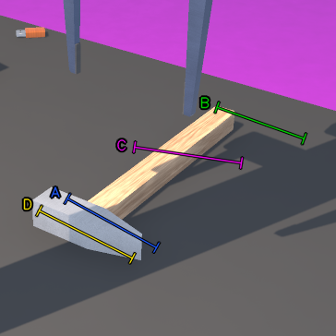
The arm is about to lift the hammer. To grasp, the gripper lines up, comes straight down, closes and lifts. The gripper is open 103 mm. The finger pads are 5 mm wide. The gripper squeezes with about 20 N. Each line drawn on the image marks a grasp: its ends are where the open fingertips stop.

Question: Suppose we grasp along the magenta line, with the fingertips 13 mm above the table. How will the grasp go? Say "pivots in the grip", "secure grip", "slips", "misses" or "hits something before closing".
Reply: pivots in the grip
